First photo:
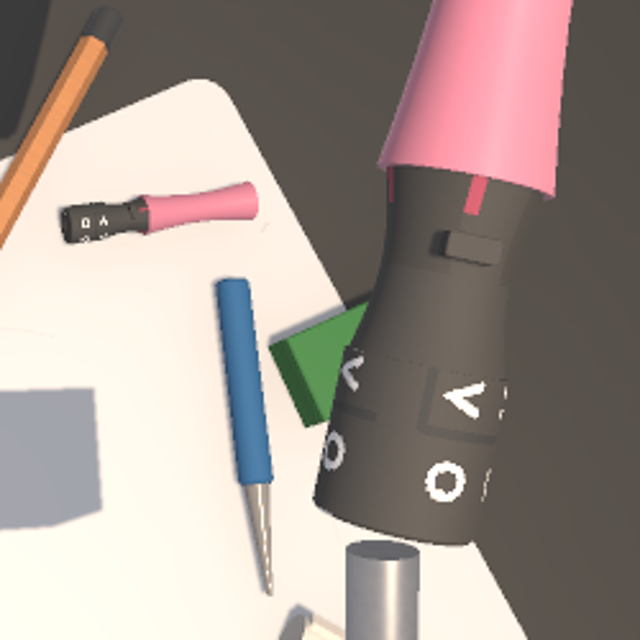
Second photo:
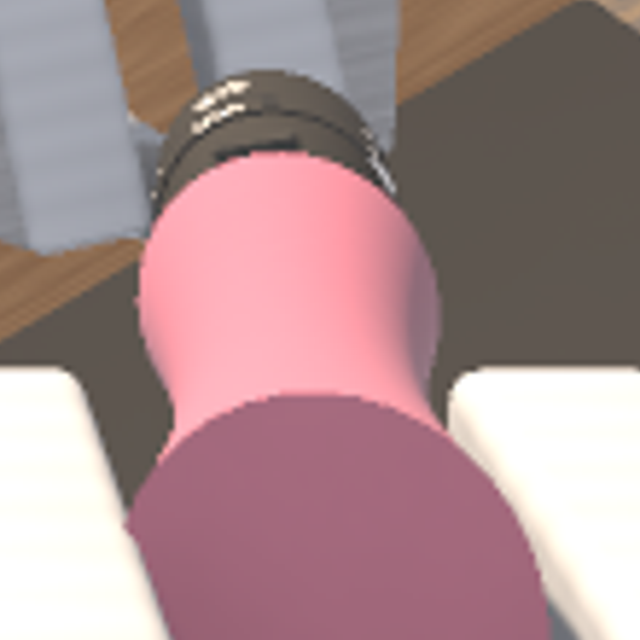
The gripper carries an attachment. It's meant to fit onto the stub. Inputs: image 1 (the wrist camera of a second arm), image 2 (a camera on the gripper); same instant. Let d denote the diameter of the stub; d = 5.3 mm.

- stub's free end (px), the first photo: (382, 549)
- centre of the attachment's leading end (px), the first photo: (391, 522)
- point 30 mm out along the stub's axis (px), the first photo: (385, 137)
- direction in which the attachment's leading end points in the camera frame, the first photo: [-0.21, 0.98, 0.01]
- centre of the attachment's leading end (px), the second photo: (272, 186)
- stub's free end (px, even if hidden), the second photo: (271, 271)
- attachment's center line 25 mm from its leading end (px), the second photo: (288, 310)
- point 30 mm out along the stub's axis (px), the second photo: (441, 387)
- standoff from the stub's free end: 3.2 mm
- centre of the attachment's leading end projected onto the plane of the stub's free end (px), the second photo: (257, 178)
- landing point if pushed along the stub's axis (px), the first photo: (391, 568)
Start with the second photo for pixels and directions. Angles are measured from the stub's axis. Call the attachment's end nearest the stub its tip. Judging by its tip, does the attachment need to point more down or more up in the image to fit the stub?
down
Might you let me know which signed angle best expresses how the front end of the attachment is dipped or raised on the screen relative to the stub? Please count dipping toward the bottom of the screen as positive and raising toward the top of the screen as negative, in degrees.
-4°
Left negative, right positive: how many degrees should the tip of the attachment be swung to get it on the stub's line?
-11°
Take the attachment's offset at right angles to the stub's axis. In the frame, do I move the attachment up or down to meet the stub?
down
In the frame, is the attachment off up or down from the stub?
up
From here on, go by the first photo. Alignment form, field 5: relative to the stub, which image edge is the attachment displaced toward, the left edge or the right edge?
Right edge
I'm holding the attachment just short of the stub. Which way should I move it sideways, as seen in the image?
Left.
